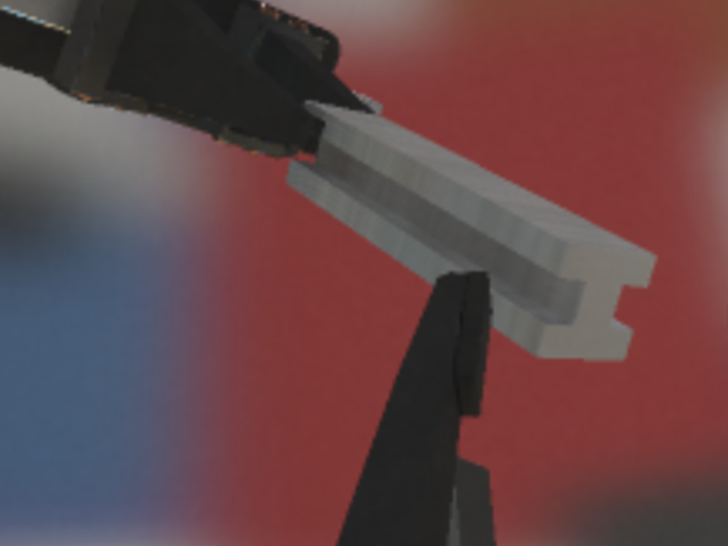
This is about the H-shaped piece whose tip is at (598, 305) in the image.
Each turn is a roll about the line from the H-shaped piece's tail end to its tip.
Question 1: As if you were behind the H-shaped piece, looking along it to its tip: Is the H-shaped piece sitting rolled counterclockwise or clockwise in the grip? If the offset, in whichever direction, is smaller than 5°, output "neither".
Clockwise
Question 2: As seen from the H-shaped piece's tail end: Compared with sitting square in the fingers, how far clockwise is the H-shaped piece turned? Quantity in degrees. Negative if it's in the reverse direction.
8.2
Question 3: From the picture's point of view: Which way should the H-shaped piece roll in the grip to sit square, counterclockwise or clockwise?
Clockwise
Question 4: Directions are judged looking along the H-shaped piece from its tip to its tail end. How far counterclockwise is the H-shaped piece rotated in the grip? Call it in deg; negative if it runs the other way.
8.2
